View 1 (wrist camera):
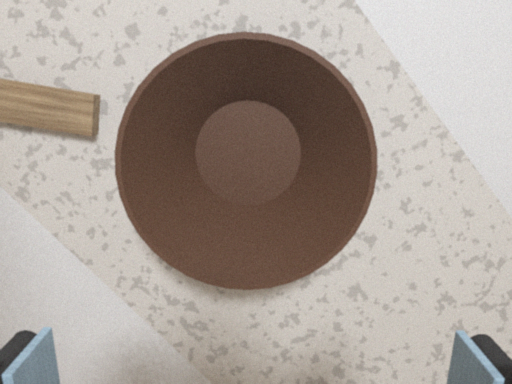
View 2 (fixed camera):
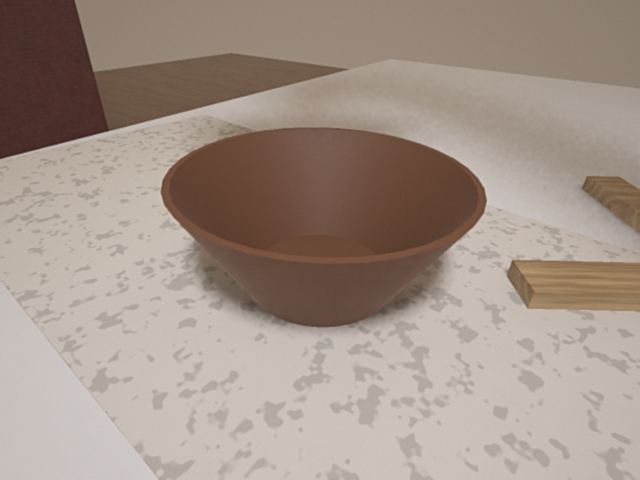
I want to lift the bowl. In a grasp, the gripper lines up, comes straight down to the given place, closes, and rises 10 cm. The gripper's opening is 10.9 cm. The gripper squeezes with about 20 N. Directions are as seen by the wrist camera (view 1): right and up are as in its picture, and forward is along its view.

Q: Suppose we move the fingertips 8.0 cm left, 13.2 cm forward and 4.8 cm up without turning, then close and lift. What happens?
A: It swings in the fingers, since they grip too far from its center of mass.
